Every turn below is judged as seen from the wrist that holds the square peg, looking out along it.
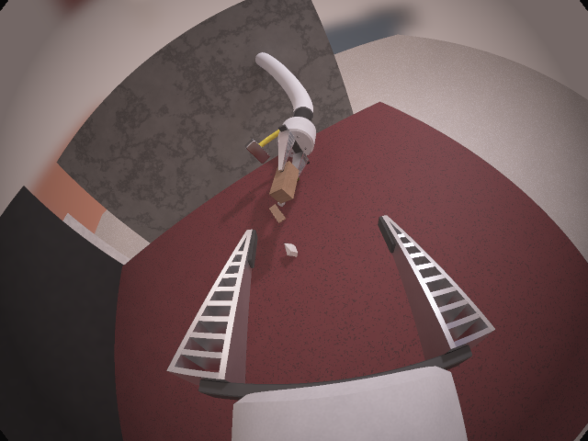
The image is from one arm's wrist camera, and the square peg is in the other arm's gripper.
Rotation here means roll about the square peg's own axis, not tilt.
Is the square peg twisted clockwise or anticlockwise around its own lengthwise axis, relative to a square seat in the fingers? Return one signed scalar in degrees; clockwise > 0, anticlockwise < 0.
+10
